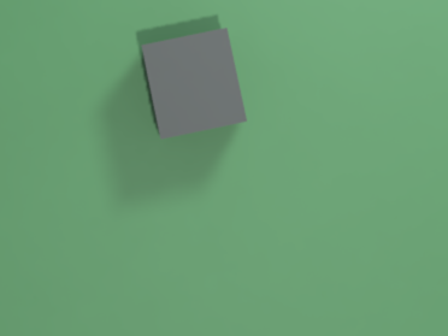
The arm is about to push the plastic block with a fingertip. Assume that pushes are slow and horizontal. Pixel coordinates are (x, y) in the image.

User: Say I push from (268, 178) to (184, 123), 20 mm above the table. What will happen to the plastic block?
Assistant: It slides, and turns clockwise by about 20° (seen from above).
